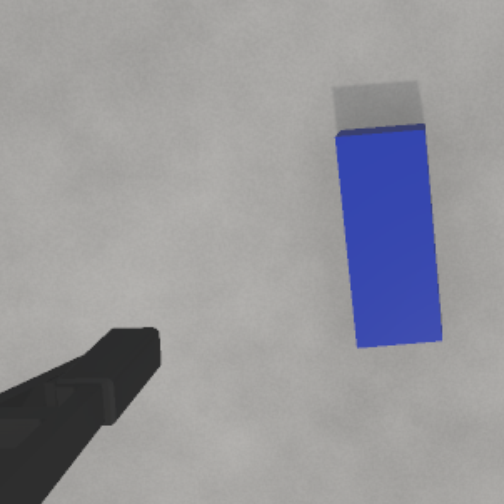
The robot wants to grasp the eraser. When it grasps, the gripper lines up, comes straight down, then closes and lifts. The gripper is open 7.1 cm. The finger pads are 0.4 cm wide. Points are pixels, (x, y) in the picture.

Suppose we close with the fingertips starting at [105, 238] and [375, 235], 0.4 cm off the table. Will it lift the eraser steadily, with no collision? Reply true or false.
false
